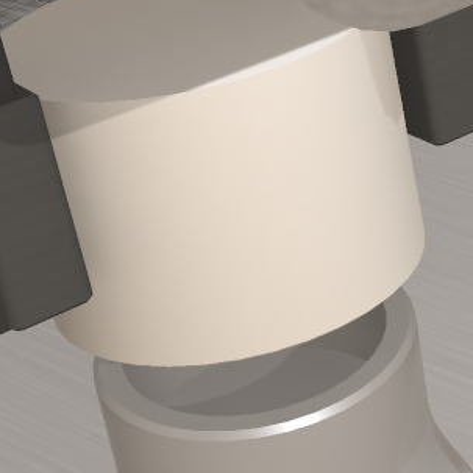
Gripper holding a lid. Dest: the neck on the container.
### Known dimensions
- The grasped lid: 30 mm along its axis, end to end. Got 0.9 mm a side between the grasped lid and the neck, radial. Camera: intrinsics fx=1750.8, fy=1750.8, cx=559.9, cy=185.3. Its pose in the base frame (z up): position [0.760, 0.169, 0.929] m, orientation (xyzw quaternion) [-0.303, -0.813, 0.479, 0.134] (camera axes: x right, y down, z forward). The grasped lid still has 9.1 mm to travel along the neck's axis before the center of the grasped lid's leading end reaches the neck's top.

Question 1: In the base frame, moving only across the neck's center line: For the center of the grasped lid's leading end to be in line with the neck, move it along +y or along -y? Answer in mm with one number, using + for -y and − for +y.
0

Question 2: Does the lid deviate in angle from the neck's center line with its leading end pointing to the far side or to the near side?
Near side

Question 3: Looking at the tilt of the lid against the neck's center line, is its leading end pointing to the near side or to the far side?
Near side

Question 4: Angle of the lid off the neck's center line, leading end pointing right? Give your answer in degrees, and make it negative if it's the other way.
2

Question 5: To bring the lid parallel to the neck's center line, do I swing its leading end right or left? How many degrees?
2° left

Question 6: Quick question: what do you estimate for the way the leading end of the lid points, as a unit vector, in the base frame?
[0.01, 0.10, -1.00]

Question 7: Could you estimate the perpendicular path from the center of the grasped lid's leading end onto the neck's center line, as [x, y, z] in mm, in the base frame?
[-0.2, -0.1, 0.0]

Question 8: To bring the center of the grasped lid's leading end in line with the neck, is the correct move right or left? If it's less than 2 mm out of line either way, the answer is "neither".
neither

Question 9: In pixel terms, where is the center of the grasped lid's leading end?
[241, 268]

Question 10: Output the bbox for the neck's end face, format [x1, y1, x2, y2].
[99, 250, 408, 431]

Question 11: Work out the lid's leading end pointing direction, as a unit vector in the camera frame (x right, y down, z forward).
[0.12, 0.89, 0.43]

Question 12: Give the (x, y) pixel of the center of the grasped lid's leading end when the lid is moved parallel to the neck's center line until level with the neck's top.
[254, 334]

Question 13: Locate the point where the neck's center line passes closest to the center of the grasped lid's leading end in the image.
[241, 267]
